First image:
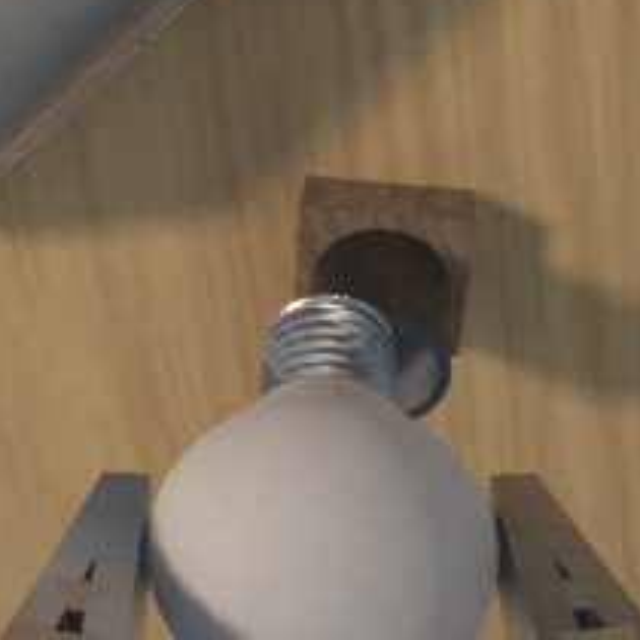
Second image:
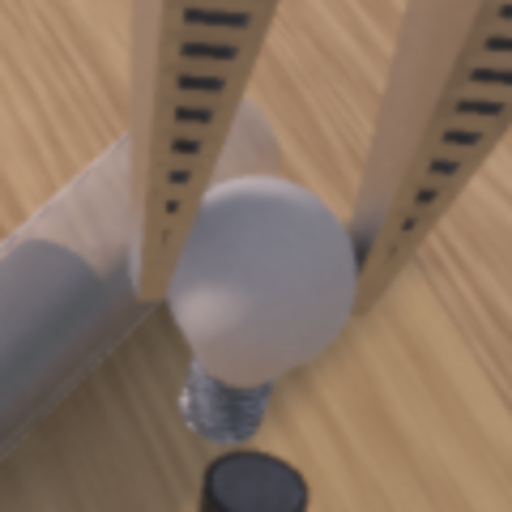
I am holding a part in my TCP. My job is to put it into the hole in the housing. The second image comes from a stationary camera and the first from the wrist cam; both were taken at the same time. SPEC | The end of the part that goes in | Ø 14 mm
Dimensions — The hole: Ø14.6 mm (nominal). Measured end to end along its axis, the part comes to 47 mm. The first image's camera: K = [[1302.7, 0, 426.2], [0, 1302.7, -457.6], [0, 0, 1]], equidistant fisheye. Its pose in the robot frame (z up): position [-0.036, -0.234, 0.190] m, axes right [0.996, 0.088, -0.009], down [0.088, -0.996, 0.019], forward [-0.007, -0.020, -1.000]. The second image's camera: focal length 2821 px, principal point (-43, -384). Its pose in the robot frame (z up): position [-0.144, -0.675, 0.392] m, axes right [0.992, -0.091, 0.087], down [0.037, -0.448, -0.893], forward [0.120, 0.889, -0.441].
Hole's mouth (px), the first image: (374, 371)
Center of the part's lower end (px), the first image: (329, 337)
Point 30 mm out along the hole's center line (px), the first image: (360, 546)
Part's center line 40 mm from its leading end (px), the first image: (320, 622)
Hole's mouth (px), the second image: (256, 488)
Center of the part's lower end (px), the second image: (220, 415)
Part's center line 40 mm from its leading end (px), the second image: (270, 236)
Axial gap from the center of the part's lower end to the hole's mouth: 0.7 cm
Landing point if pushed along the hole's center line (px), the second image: (215, 446)
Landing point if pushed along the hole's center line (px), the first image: (333, 303)
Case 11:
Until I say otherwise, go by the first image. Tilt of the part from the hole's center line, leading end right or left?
Left
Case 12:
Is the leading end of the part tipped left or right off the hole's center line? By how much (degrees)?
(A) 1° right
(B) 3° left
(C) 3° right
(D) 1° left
B
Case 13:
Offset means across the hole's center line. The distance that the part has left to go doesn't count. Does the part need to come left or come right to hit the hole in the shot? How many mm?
Right, 5 mm
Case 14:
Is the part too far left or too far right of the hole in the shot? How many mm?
Left, 5 mm
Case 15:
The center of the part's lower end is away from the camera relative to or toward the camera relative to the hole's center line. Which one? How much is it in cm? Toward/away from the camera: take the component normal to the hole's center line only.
Toward, 1.0 cm
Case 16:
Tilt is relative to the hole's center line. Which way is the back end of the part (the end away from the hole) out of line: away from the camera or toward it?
Away from the camera
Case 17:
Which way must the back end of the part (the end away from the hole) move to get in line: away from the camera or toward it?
Toward it
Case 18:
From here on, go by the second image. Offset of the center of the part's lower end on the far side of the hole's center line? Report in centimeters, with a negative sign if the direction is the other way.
+0.8
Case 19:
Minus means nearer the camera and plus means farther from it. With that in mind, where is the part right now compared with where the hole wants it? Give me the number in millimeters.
+8 mm
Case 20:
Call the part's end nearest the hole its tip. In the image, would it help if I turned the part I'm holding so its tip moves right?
Yes
